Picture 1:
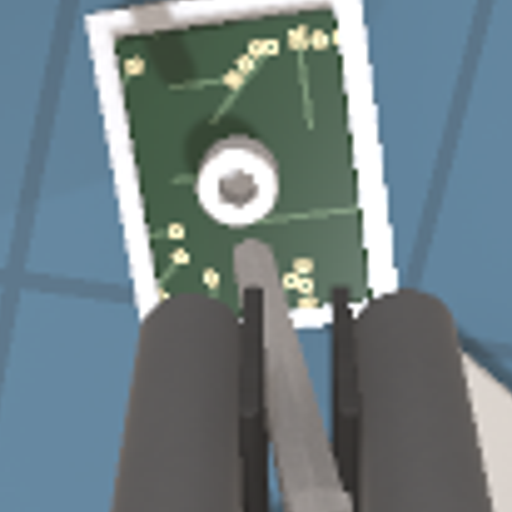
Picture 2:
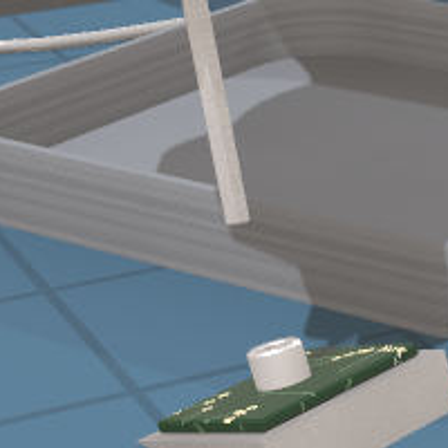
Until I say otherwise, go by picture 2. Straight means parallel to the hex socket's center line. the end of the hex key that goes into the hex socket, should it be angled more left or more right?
right
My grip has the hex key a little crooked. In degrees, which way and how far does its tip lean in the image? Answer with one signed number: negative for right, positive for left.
6°
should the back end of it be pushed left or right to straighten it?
left
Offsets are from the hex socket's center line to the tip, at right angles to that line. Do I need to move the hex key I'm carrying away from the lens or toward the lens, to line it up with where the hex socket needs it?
I need to move it away from the lens.
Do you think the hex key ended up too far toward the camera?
Yes
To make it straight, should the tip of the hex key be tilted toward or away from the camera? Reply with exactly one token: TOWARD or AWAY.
TOWARD
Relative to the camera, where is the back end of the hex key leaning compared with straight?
Toward the camera
